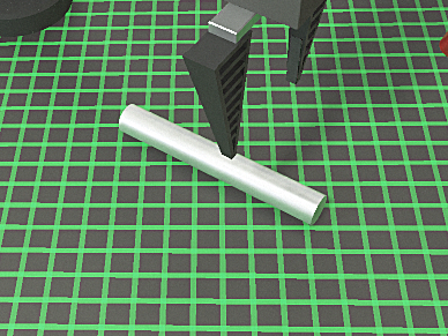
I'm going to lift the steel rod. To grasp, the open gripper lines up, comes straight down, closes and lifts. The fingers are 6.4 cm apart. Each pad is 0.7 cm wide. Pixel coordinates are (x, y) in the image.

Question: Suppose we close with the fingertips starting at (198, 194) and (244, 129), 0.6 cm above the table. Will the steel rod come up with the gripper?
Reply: Yes
